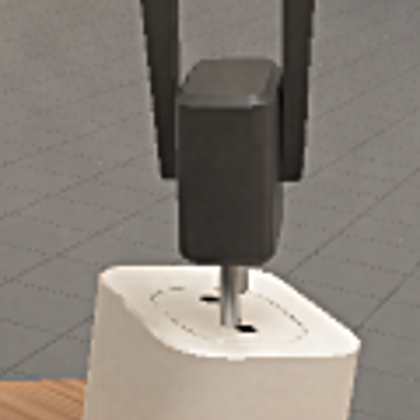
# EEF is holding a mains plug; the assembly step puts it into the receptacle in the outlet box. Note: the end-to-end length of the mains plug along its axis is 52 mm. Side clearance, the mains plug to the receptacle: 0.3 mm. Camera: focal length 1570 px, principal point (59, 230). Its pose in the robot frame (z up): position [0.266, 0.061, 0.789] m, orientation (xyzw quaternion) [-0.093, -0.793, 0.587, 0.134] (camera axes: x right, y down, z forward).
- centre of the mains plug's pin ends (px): (234, 307)
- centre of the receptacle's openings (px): (227, 313)
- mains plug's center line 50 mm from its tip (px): (229, 83)
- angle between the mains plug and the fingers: 0 deg
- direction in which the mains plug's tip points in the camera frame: [0.06, 0.94, 0.33]
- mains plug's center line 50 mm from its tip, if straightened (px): (266, 81)
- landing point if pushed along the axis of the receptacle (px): (233, 318)
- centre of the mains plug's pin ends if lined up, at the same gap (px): (229, 302)

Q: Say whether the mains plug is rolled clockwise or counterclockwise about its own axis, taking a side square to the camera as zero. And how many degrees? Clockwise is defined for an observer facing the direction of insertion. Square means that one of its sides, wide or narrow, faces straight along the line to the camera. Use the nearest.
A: clockwise, 6 deg

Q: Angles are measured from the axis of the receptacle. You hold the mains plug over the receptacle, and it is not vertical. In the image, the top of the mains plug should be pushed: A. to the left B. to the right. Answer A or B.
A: B

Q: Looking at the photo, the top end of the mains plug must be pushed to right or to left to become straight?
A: right

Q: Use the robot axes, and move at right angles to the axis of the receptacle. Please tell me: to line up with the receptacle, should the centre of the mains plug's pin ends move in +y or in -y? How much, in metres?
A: -y, 0.0032 m

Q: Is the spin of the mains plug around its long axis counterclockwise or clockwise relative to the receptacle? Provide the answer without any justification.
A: clockwise

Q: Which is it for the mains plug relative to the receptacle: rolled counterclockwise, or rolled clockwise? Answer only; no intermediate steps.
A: clockwise

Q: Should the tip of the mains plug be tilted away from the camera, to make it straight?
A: No

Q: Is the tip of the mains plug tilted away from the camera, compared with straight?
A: Yes

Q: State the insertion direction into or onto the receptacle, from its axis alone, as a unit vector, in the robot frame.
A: [0.00, 0.00, -1.00]

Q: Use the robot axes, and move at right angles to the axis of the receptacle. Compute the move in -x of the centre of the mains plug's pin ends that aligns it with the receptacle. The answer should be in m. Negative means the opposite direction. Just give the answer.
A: +0.0002

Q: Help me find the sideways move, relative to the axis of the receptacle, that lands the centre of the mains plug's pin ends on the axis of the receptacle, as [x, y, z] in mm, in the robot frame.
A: [-0.2, -3.2, 0.0]

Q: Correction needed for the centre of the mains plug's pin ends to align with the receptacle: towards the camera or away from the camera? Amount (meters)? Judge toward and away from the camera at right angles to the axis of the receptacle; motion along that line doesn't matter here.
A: Can't tell exactly from this view: somewhere between 0.0060 m towards and 0.0050 m away. A closer look or another angle would help.

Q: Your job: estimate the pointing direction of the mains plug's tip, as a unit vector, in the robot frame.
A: [-0.17, -0.01, -0.99]

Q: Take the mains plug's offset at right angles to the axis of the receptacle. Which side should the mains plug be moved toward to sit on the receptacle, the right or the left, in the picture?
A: left

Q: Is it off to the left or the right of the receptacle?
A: right
